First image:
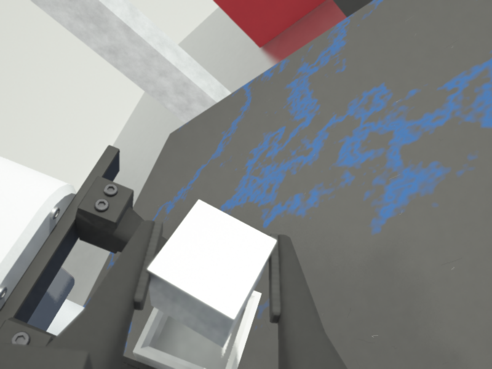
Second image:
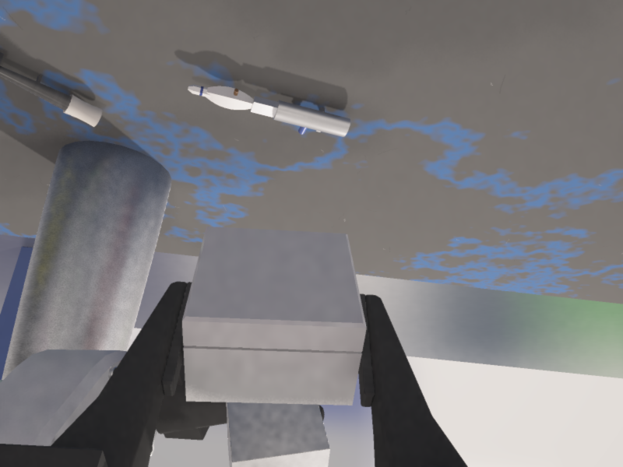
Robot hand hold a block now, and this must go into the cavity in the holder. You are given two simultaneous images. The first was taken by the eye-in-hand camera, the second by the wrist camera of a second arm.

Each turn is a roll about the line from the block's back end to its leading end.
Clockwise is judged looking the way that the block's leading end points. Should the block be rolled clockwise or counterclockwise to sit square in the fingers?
counterclockwise
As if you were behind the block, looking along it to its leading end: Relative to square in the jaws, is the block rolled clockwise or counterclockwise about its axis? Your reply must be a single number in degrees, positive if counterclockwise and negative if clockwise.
-24
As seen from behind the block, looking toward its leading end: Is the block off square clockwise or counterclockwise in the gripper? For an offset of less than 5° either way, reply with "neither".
clockwise
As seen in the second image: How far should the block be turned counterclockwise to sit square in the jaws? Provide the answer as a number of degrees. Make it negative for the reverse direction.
-24
